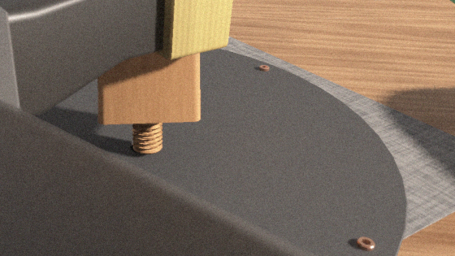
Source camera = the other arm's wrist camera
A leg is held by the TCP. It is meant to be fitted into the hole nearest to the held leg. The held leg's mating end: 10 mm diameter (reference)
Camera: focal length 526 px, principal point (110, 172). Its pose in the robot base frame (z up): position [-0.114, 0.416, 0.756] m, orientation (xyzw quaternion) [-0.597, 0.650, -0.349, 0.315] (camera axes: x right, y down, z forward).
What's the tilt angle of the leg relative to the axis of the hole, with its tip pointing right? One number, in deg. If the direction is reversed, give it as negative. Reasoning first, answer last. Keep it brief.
Tip at (147, 147)
20 mm back along its center line: (146, 90)
If it were straight, that would be at (150, 92)
The difference has a component of 3.6 px left
At about 3.2 px/mm, that's 3.6 / 3.2 = 1.1 mm
Its tail end leans asin(1.1 / 20) = 3° that way, so its tip points right
Answer: 3
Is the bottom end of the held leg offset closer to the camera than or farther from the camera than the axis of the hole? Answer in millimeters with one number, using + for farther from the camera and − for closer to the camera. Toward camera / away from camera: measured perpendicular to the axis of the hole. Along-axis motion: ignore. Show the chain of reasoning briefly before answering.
Tip at (147, 147), hole at (145, 146)
Gap along the axis ≈ 1.7 mm
Pushed straight in, it lands at (147, 152)
Its miss has a component of 5.9 px closer to the camera
Scale that way ≈ 1.54 px/mm
Offset = 5.9 / 1.54 = 3.8 mm
Answer: -3.8
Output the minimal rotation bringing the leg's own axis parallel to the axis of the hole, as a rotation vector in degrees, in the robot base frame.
[2, -5, 0]
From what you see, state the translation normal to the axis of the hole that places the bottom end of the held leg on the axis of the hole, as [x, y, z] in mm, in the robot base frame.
[3.9, 0.1, 0.0]
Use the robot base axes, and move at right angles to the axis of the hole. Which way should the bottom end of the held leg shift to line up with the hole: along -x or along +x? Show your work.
Move right ≈ -0.8 mm, along [-0.17, -0.99, 0.00]
Move farther from the camera ≈ 3.8 mm, along [0.99, -0.17, 0.00]
x: -0.8 × -0.17 + 3.8 × 0.99 = 3.9 mm
Answer: +x
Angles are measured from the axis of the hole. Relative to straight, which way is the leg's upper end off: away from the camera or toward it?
Its upper end is off away from the camera.
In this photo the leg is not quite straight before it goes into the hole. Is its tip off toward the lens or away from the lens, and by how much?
Toward the lens, 5°
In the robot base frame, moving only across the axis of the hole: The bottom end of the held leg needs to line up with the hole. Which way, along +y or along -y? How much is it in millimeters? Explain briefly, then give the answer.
Move right ≈ -0.8 mm, along [-0.17, -0.99, 0.00]
Move farther from the camera ≈ 3.8 mm, along [0.99, -0.17, 0.00]
y: -0.8 × -0.99 + 3.8 × -0.17 = 0.1 mm
Answer: 0.1 mm +y
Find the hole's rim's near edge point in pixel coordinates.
(144, 154)
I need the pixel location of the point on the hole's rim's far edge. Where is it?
(145, 138)
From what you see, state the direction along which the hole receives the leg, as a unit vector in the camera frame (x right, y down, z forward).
[-0.01, 0.83, 0.56]
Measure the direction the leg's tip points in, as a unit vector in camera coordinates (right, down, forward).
[0.04, 0.88, 0.48]
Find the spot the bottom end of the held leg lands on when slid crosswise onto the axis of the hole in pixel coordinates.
(145, 141)
